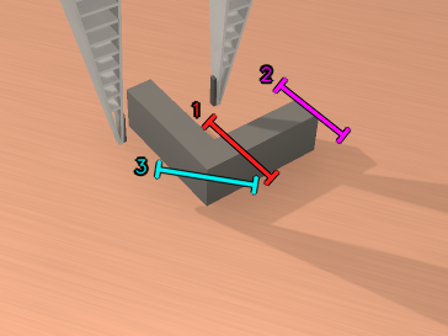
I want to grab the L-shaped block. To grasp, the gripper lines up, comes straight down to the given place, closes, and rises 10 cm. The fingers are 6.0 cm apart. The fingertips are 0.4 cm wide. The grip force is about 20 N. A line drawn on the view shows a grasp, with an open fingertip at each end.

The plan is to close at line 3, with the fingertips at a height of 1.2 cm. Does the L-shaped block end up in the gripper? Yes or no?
No
